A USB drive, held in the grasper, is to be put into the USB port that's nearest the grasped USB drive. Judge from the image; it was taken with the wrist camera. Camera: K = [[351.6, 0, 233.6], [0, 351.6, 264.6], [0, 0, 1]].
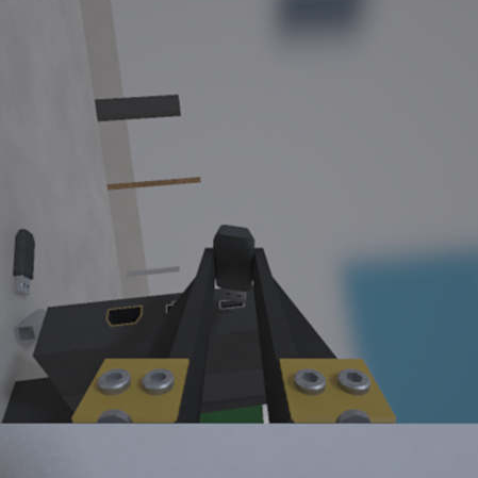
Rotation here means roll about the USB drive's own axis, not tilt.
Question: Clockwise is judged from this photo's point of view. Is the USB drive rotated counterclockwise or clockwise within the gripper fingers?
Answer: clockwise
